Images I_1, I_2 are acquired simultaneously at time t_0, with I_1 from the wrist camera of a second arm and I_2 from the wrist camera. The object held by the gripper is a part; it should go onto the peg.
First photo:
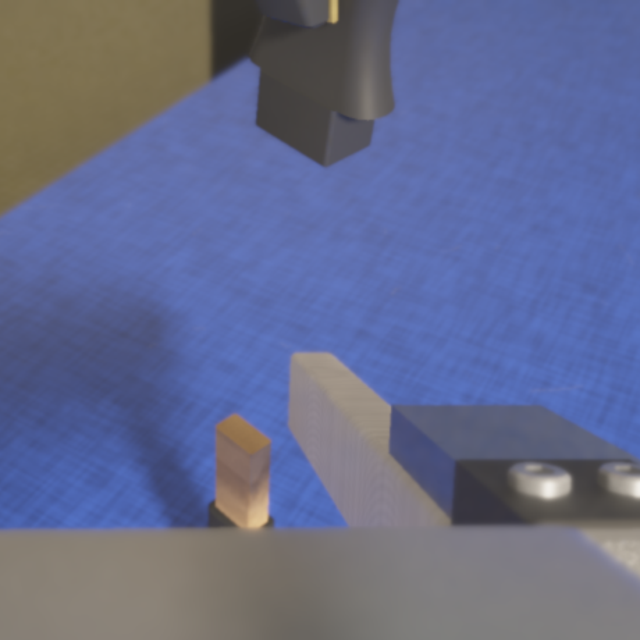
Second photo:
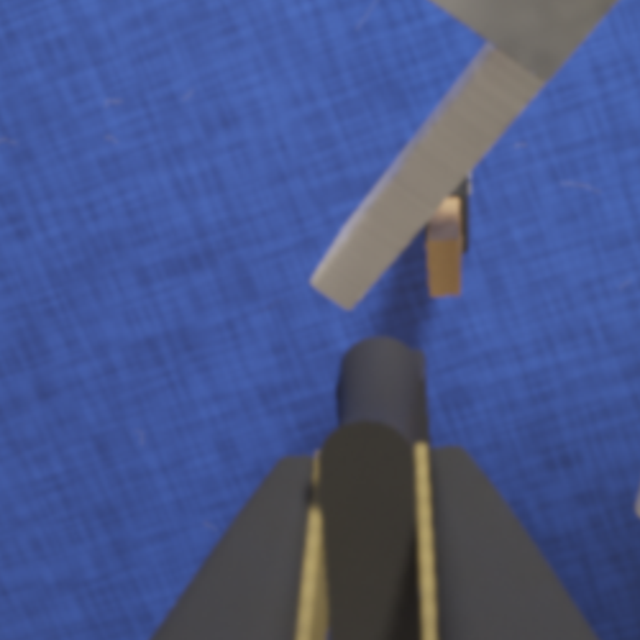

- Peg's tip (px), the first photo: [243, 433]
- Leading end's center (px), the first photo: [312, 136]
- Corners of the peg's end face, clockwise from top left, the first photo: [214, 425], [235, 412], [272, 441], [251, 455]
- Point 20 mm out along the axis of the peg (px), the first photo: [245, 351]
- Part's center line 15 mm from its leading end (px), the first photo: [325, 37]
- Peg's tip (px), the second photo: [443, 268]
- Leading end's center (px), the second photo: [387, 410]
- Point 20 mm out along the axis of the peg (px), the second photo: [441, 317]
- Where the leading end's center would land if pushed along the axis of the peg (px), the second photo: [413, 227]
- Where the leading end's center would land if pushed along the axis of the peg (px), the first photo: [290, 443]
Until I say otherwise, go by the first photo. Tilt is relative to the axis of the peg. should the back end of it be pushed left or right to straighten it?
left
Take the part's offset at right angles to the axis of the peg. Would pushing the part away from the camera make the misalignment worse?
No
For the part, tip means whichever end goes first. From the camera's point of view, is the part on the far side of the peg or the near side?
The near side
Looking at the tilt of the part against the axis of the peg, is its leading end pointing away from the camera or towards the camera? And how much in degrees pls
Away, 5 deg
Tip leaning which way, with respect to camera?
Away from the camera.
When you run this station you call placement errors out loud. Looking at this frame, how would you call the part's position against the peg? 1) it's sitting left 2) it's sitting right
2
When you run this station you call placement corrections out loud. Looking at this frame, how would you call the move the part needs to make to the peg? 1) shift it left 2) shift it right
1
